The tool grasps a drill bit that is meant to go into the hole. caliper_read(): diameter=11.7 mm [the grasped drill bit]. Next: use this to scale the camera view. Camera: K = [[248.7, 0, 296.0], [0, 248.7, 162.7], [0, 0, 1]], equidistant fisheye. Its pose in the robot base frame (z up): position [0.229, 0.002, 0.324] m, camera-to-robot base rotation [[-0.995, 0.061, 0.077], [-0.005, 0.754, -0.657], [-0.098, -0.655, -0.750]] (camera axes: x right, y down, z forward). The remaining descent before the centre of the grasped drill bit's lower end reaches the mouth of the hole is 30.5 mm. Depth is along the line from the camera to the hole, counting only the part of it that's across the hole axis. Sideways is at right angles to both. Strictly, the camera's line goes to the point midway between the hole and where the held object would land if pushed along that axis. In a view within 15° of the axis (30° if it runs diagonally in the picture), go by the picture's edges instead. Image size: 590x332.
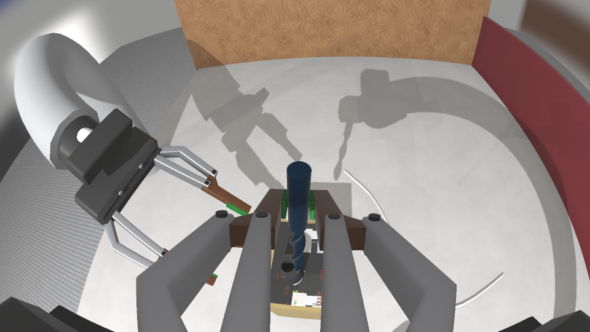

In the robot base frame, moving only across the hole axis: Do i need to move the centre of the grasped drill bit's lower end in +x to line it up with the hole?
yes
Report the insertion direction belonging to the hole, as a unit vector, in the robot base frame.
[0.00, 0.00, -1.00]
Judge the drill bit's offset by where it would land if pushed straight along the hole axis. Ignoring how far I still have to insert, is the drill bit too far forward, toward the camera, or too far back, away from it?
It's too far forward.
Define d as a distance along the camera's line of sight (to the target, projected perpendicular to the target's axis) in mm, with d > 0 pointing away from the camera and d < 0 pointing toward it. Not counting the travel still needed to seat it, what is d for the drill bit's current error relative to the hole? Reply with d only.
-12.5
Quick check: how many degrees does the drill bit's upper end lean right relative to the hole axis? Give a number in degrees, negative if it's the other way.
7.3
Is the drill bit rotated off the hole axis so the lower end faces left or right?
left
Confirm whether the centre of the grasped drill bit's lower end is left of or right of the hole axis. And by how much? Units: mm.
8.0 mm right
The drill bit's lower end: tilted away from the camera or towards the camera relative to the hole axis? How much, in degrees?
2.4° towards
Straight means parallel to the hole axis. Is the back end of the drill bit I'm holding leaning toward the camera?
No.
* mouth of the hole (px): [287, 265]
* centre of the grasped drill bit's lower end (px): [296, 264]
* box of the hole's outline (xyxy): [281, 259, 294, 271]
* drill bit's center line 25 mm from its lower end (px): [297, 252]
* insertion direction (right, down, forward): [0.10, 0.65, 0.75]
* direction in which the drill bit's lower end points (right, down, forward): [-0.01, 0.72, 0.70]
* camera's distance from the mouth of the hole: 24.6 cm
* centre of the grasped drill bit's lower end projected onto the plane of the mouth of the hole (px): [300, 274]
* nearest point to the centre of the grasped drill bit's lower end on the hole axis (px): [283, 255]
